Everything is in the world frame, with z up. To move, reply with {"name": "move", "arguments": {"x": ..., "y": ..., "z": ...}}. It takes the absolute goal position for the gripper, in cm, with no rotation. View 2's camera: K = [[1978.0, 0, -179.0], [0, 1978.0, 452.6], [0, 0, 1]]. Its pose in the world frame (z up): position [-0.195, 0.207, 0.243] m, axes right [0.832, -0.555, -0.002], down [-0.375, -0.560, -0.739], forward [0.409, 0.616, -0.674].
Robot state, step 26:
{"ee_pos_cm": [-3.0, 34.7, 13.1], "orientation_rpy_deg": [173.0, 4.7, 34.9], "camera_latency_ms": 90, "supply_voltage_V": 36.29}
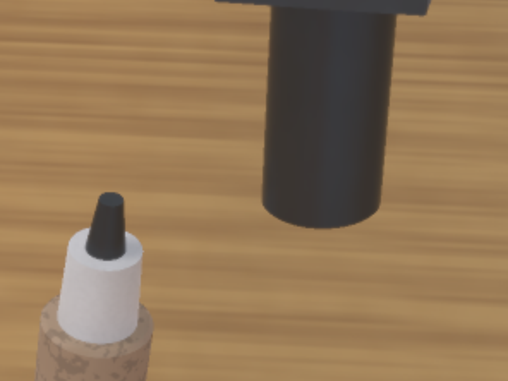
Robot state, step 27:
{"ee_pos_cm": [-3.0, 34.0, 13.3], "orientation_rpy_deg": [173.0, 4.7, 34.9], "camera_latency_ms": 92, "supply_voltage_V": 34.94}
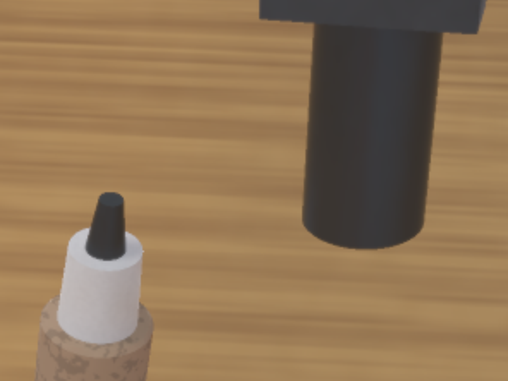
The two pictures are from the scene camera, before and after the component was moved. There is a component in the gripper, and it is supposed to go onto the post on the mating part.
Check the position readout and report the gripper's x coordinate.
-3.0

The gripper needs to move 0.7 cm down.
{"name": "move", "arguments": {"x": -3.0, "y": 34.0, "z": 12.6}}

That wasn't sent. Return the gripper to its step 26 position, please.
{"name": "move", "arguments": {"x": -3.0, "y": 34.7, "z": 13.1}}
